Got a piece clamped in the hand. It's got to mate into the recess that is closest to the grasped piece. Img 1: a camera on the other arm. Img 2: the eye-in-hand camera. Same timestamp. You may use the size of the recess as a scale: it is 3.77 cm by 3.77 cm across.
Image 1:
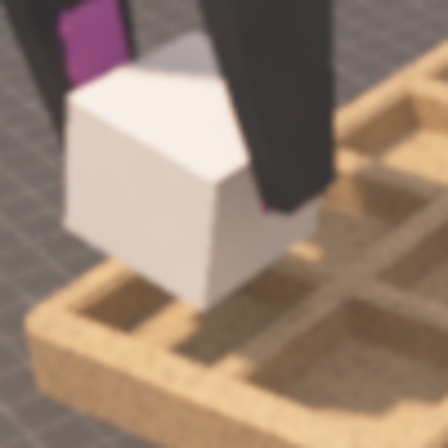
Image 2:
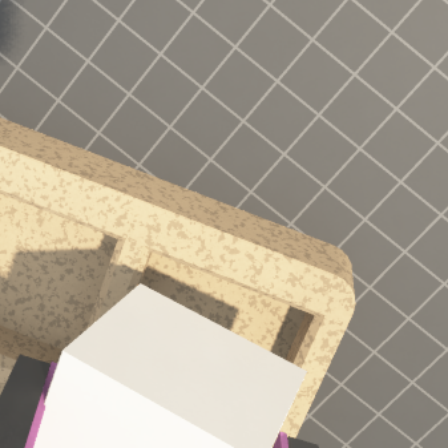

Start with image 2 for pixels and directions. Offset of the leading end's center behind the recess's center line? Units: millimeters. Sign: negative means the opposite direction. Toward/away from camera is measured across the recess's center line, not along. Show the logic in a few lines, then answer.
Image 2: leading end at [190, 400], recess at [201, 359]
Image 1: leading end at [192, 230], recess at [198, 293]
Let g be the gap along the axis, d the offset away from image 2's camera, and s the offset to the right in image 2
s ≈ -0.1 mm
In image 2 it looks 8.3 mm out along the axis: 0.53 g + 0.85 d = 8.3
In image 1 it looks 13.2 mm out along the axis: 0.85 g + 0.43 d + 0.32 s = 13.2
Solving: g = 15.5 mm, d = 0.1 mm
Answer: 0.1
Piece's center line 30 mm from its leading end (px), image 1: [203, 109]
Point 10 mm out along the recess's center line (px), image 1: [194, 253]
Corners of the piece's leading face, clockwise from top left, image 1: [65, 227], [183, 157], [314, 233], [202, 312]
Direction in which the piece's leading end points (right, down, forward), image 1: [-0.16, 0.72, 0.68]
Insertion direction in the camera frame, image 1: [0.02, 0.81, 0.59]
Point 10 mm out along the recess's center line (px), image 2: [195, 384]
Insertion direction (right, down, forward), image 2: [0.13, -0.26, 0.96]
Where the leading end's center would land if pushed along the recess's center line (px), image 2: [201, 359]
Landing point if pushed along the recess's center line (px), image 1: [199, 293]
